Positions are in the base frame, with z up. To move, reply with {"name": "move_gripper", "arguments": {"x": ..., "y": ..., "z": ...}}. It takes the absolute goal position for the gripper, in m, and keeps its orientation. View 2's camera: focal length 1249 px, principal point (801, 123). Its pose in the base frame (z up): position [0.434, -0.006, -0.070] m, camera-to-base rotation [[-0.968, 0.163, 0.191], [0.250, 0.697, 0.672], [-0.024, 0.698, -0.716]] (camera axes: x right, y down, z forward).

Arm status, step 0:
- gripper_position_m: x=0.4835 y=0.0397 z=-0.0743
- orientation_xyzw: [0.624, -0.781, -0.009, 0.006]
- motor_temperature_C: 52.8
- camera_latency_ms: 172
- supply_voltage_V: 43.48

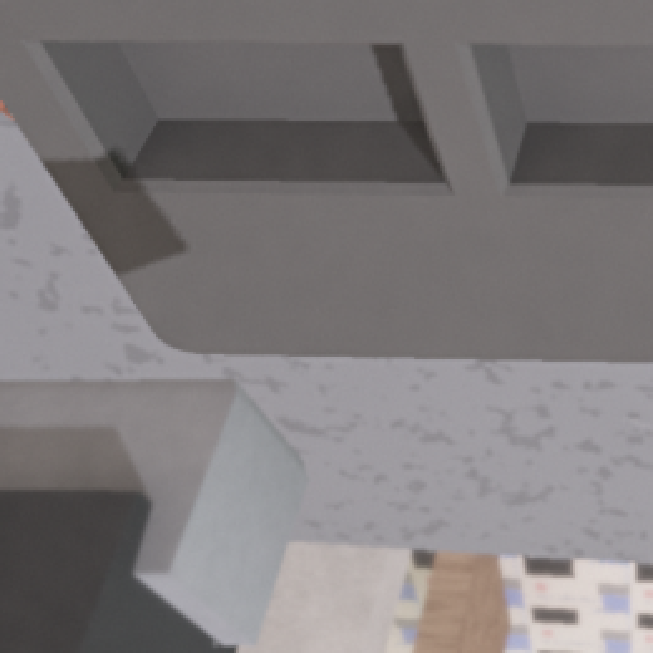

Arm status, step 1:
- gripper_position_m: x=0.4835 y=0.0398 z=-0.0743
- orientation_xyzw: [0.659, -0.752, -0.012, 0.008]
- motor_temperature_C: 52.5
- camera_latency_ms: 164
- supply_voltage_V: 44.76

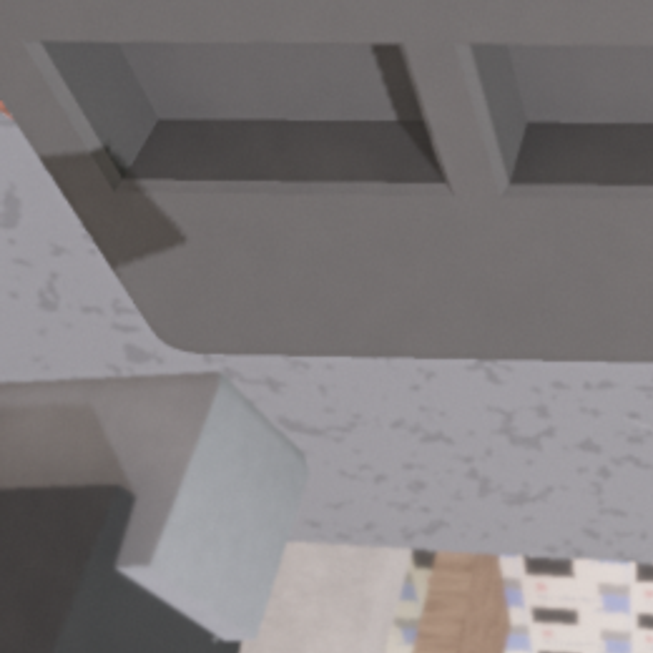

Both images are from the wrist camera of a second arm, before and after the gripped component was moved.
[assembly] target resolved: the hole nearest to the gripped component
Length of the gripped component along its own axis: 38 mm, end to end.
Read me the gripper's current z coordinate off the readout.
-0.0743
